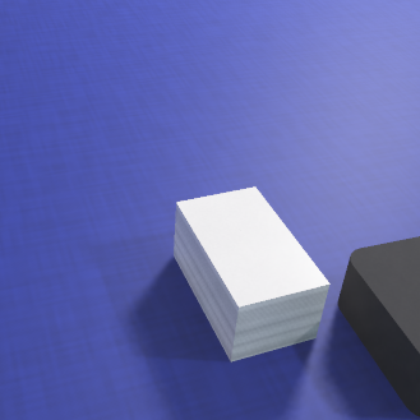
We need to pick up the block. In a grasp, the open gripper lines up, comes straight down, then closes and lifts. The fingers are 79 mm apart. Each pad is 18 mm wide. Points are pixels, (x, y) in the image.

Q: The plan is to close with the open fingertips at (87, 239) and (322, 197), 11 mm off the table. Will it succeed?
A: Yes
